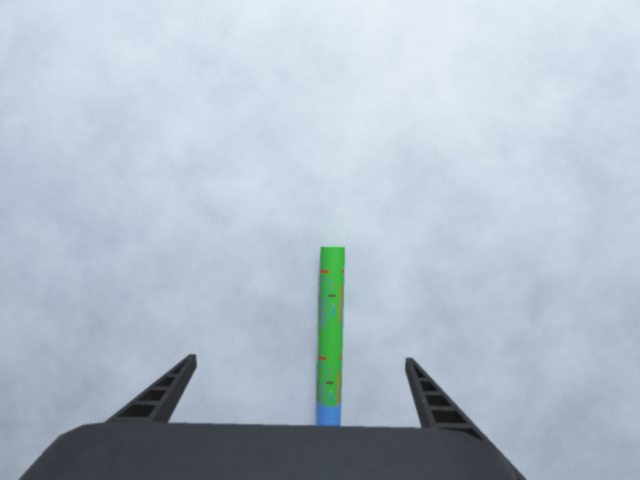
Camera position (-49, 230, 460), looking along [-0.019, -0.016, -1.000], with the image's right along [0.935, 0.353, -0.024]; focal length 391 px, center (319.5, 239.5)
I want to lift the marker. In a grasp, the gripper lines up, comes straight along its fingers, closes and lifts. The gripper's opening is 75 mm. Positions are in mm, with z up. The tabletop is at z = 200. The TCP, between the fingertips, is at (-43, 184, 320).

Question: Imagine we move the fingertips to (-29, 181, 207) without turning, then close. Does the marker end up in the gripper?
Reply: Yes

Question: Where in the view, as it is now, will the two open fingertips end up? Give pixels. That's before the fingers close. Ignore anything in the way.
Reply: (273, 316) and (388, 318)
